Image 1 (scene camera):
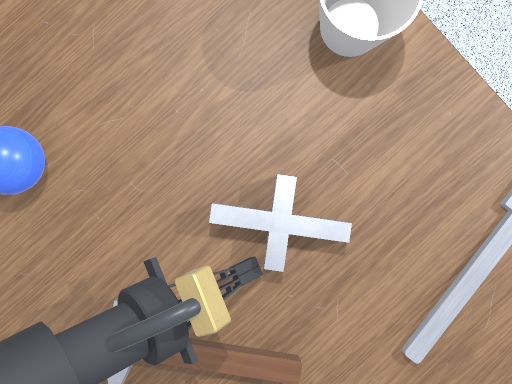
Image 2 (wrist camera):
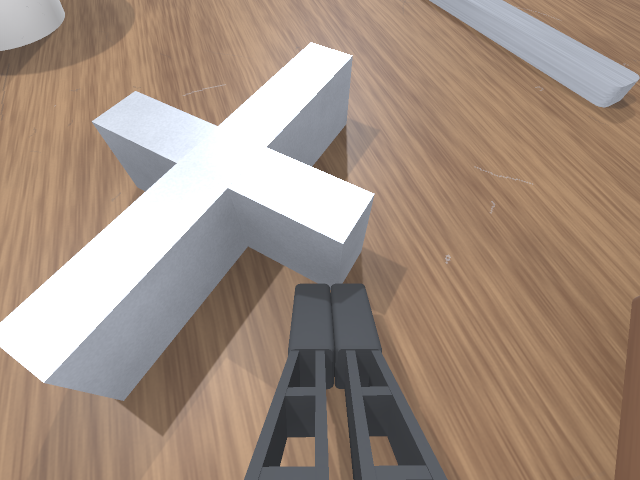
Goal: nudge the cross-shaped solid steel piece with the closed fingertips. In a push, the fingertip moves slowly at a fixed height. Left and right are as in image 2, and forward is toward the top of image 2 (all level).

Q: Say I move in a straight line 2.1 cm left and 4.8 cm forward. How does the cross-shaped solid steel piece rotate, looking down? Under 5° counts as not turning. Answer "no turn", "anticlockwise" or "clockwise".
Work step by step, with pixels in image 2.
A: The push goes from [329, 301] to [272, 179].
In image 2, it goes mostly up.
The center of mass is at [233, 189]. Projected to the push's height, it's at [236, 199].
The push's line passes right of the center of mass.
Pushing up, right of the center of mass, turns it counterclockwise.
Answer: anticlockwise

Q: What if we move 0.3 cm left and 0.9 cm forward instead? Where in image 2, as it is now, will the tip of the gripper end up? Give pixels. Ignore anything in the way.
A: [321, 274]

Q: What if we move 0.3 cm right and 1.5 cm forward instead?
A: [337, 256]
